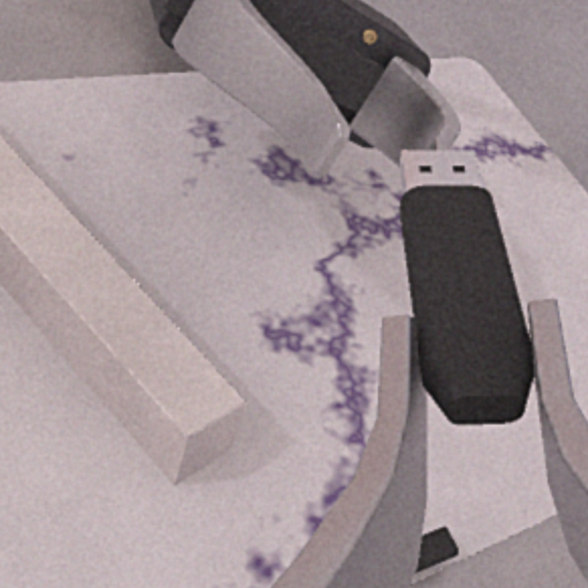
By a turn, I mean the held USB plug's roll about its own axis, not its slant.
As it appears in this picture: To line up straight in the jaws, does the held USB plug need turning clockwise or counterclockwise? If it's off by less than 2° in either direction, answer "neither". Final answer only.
counterclockwise

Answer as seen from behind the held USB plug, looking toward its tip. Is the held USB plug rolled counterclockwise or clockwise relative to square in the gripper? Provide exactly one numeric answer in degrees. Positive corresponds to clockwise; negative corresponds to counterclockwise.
12
